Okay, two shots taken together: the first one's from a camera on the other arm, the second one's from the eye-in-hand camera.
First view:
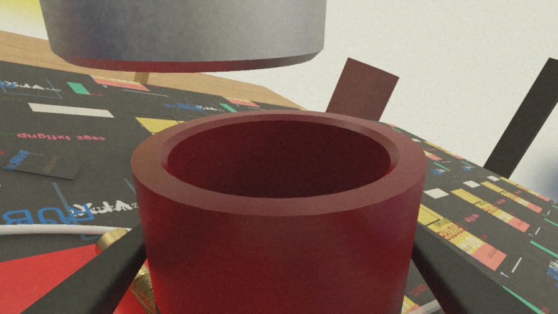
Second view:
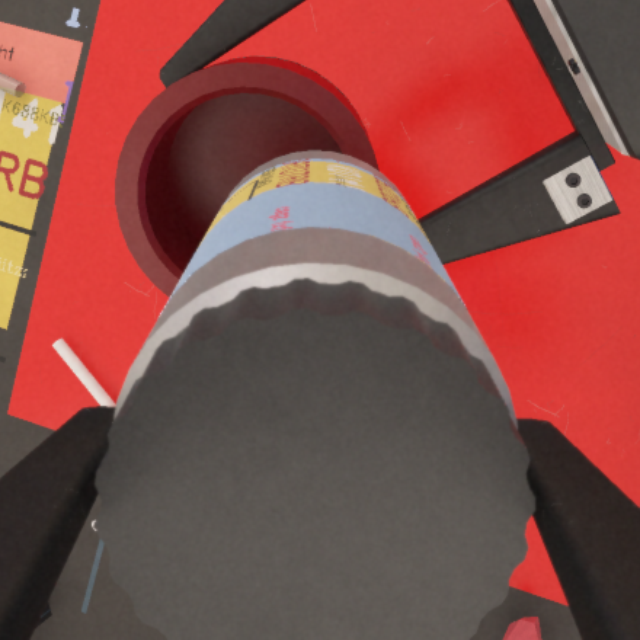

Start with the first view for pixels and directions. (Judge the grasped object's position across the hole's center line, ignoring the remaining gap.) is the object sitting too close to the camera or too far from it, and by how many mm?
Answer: too close to the camera, 10.9 mm
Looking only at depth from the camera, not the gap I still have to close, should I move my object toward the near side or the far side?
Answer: Toward the far side.
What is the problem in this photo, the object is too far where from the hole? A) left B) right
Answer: A
